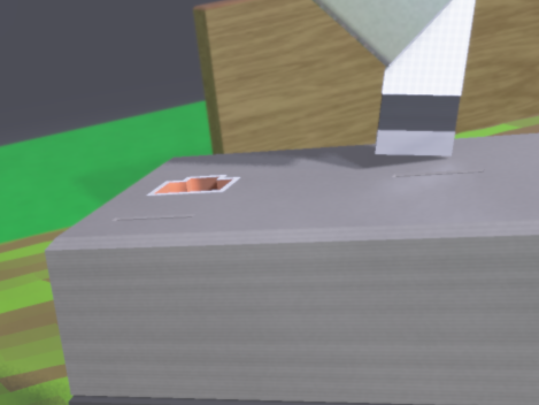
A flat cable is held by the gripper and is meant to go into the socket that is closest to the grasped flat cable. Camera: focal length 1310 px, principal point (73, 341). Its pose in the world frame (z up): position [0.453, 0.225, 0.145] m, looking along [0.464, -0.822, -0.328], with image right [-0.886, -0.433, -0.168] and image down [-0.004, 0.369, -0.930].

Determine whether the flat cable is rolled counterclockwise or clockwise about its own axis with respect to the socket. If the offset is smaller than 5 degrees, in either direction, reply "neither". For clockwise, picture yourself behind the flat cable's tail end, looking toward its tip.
counterclockwise

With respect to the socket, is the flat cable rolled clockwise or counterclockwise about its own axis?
counterclockwise

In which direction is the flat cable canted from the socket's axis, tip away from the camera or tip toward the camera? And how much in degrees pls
2 degrees away

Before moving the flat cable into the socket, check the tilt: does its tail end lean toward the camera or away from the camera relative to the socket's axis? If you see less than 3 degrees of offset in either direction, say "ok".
ok

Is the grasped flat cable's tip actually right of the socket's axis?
no

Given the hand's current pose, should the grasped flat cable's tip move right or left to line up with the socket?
right

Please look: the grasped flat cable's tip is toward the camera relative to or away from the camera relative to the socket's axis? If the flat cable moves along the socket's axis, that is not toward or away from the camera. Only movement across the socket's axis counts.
away

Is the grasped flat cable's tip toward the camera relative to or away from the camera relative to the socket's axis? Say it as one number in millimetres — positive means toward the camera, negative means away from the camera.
-6.9

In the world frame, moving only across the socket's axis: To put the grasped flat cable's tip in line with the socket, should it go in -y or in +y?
+y

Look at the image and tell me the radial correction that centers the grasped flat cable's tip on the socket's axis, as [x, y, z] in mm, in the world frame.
[-5.0, 5.9, 0.0]

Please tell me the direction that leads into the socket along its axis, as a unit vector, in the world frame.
[0.00, 0.00, -1.00]

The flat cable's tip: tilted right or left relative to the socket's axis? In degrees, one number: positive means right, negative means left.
-12

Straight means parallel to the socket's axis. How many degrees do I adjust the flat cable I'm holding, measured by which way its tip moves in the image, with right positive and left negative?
12°

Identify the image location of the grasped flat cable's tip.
(412, 154)

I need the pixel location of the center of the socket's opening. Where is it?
(437, 173)

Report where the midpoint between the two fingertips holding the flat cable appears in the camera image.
(442, 12)

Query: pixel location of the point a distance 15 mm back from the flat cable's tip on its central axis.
(425, 63)

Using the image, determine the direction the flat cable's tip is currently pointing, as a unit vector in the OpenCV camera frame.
[-0.03, 0.91, 0.41]

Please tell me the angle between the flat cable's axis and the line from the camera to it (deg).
75

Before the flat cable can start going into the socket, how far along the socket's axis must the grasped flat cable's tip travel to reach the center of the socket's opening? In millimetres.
1.8 mm

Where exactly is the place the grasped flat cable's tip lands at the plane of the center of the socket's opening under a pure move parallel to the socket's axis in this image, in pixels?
(413, 165)

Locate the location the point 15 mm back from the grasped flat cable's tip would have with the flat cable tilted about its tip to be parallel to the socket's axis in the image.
(405, 62)

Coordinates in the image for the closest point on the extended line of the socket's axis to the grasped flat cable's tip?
(436, 162)
